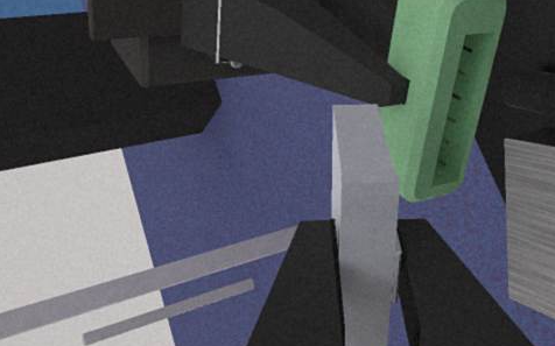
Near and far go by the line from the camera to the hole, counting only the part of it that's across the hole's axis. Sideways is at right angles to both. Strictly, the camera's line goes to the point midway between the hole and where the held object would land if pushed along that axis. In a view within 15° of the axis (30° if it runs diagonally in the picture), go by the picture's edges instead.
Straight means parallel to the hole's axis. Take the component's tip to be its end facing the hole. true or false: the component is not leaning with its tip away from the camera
false
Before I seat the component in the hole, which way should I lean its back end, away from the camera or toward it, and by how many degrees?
Away from the camera, by 20.7 degrees.
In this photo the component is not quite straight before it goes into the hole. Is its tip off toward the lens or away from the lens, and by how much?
Away from the lens, 20.7°
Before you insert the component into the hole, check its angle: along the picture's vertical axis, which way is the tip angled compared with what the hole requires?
Up
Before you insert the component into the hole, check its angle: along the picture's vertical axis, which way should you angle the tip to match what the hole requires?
Down
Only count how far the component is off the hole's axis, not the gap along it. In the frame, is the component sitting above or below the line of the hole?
Below
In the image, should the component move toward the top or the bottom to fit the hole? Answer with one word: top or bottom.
top
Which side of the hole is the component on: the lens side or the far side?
the lens side
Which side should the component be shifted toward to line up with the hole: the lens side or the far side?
the far side
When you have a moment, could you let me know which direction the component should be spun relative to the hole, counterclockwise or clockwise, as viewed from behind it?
Clockwise
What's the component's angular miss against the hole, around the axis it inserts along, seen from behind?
7.4 degrees counterclockwise
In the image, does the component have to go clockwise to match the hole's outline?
Yes.
